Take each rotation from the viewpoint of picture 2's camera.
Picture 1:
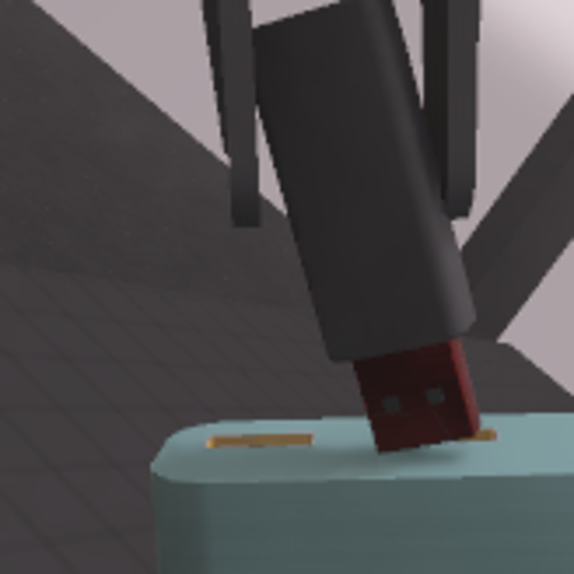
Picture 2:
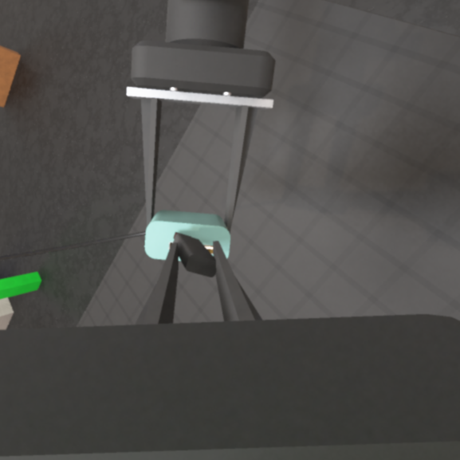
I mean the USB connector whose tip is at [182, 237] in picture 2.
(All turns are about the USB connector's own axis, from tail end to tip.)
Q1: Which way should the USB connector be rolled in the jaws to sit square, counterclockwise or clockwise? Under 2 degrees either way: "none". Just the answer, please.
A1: Counterclockwise
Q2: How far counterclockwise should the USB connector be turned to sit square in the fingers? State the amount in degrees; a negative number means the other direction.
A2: 23
